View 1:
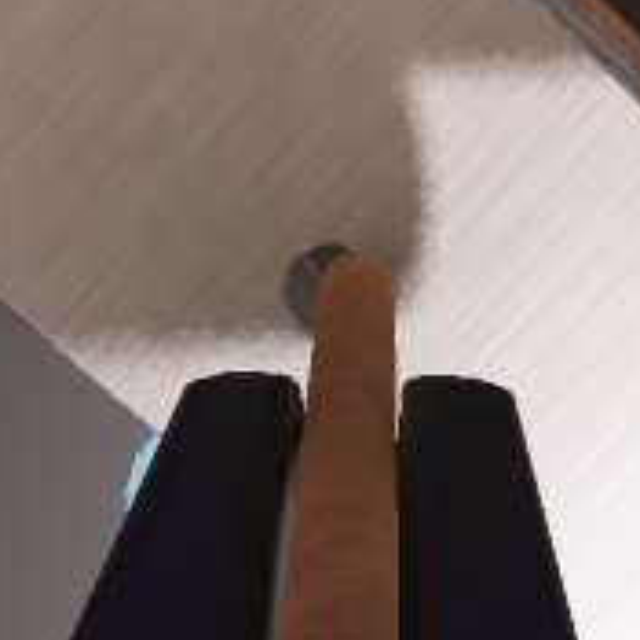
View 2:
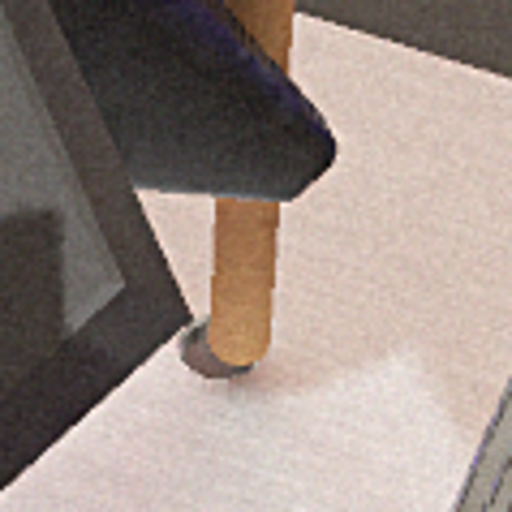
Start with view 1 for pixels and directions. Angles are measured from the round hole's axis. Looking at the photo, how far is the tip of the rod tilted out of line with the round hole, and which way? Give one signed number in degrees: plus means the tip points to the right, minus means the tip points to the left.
-3°

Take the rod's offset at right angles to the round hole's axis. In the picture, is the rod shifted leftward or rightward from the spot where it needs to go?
It's shifted rightward.

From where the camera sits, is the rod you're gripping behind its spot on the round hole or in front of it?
In front

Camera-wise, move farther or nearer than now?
Farther

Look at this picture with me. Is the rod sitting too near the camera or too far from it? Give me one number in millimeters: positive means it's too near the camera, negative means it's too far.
+1.4 mm
